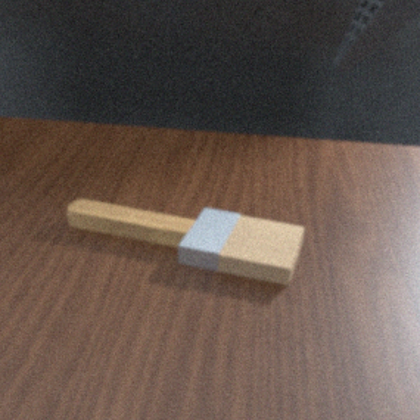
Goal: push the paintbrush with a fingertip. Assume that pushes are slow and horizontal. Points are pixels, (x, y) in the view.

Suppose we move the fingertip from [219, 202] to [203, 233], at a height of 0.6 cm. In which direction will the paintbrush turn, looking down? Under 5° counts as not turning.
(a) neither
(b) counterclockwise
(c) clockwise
a
